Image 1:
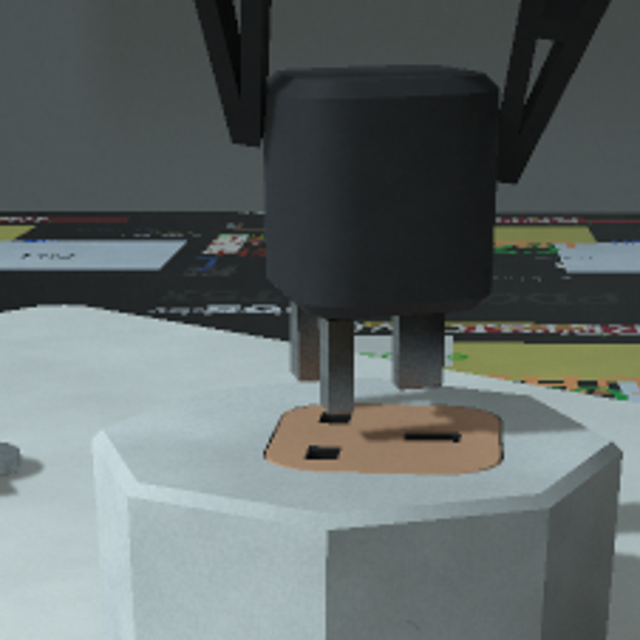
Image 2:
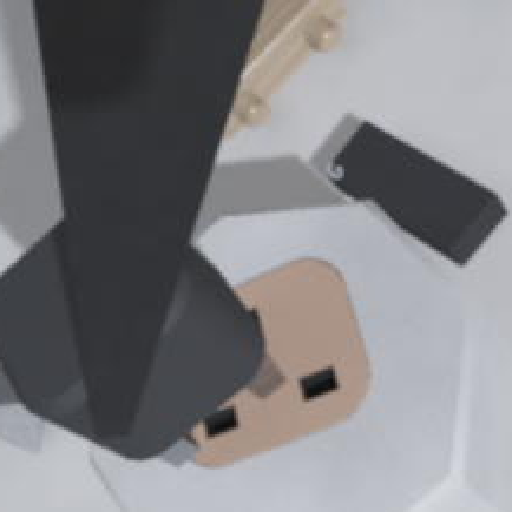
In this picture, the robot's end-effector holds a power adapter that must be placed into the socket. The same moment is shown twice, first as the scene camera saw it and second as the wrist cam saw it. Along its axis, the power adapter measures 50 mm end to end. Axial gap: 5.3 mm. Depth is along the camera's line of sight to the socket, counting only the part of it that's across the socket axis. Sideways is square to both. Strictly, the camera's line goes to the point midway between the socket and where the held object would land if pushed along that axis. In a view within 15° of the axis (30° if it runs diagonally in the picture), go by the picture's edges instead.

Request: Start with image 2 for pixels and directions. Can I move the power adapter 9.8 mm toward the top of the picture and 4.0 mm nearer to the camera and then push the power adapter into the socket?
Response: No. Twist the power adapter 19 degrees clockwise, as seen from its rear end. Then make that move, and guide it straight in.
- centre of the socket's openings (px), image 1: (386, 436)
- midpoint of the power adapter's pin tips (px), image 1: (374, 389)
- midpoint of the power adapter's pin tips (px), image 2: (205, 384)
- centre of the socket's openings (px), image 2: (258, 362)
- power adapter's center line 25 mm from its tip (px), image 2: (145, 344)
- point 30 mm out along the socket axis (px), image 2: (189, 311)
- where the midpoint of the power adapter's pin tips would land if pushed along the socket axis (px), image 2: (217, 391)
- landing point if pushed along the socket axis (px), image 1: (374, 420)
